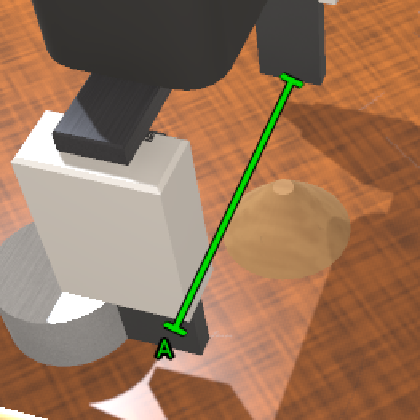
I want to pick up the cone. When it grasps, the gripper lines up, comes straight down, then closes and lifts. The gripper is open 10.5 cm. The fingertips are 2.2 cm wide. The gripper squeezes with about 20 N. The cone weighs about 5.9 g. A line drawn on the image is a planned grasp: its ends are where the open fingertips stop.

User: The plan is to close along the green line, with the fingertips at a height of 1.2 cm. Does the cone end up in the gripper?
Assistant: No
